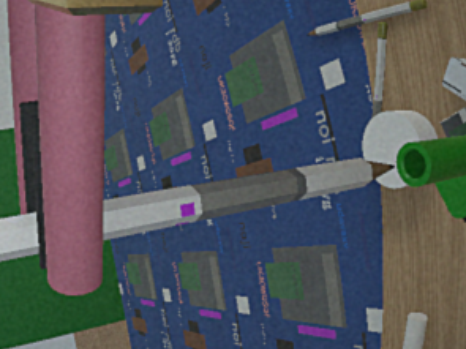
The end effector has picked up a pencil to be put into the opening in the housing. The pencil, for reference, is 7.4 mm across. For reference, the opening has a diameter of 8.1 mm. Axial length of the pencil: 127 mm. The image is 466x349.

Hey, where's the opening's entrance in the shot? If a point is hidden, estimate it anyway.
(413, 164)
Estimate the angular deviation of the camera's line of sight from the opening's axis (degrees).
35°
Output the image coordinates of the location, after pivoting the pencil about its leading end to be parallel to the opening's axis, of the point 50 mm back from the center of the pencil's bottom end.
(258, 191)
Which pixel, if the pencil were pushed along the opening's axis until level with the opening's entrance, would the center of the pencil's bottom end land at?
(411, 163)
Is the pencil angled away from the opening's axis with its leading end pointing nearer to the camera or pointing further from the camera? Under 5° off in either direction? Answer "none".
none
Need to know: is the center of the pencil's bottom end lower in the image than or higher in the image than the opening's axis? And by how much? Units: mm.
higher, 0.4 mm
